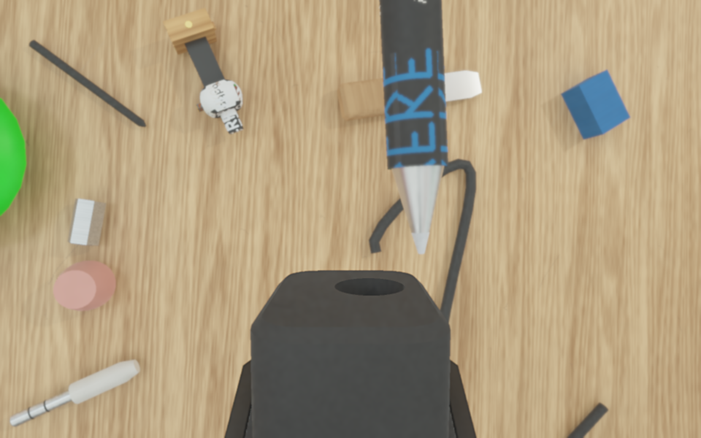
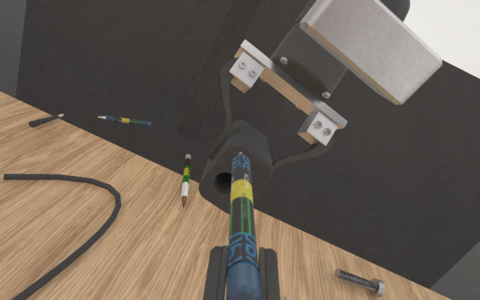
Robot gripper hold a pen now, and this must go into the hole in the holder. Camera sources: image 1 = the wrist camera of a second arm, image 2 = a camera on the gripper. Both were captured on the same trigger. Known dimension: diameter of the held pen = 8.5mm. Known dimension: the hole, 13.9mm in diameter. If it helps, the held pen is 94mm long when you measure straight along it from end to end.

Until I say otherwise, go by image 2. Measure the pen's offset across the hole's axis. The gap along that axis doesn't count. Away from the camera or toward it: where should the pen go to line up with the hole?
Away from it
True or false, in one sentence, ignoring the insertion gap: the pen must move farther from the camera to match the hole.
True, it must move farther from the camera.
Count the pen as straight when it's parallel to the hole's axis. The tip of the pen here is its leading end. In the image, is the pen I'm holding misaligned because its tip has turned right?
No
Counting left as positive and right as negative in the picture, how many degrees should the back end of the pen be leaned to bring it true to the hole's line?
2°
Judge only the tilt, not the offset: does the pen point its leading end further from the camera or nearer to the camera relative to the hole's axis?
Nearer
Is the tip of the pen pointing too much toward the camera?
Yes
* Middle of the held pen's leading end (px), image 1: [421, 253]
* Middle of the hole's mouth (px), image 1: [369, 286]
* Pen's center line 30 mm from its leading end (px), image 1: [411, 37]
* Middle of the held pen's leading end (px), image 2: [240, 152]
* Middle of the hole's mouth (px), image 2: [225, 183]
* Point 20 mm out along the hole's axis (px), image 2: [223, 199]
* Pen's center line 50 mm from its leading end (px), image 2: [241, 203]
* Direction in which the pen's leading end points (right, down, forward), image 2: [0.00, -0.37, 0.93]
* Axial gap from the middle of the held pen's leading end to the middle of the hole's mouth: 10.7 mm
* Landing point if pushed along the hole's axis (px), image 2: [241, 146]
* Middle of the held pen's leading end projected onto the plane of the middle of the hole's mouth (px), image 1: [420, 326]
